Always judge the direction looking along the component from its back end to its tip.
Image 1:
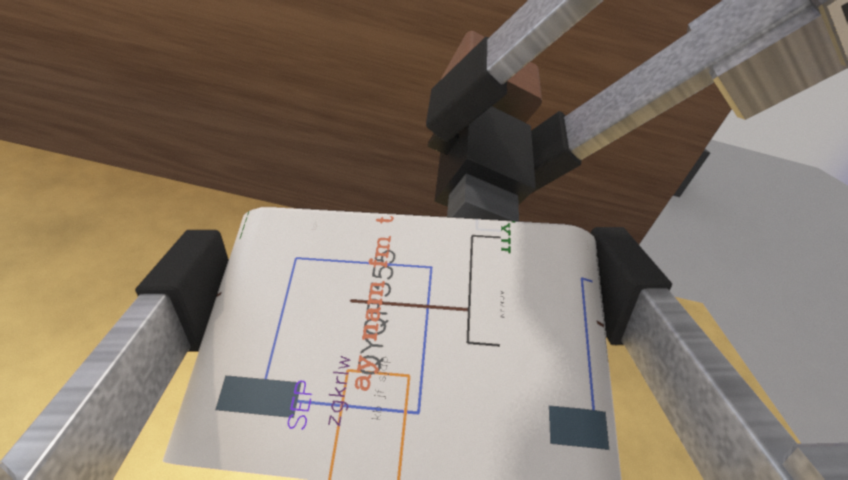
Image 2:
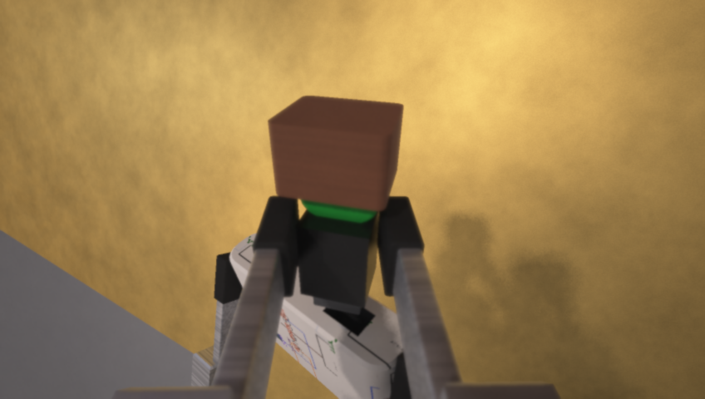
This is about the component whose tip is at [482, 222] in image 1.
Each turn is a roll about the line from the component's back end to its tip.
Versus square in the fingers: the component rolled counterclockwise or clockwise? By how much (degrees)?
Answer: 16° clockwise
